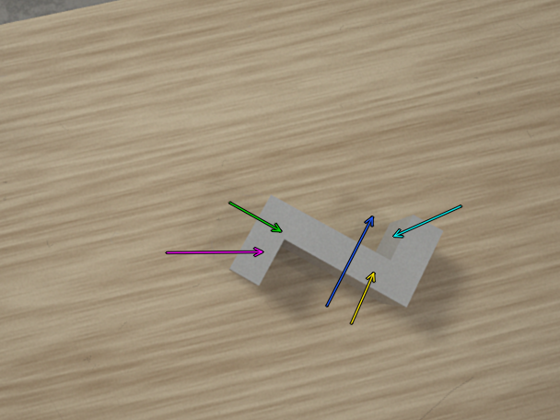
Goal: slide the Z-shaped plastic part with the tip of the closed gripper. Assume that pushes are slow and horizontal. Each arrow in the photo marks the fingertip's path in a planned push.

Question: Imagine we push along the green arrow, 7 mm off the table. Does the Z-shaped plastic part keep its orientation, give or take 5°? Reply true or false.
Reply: true
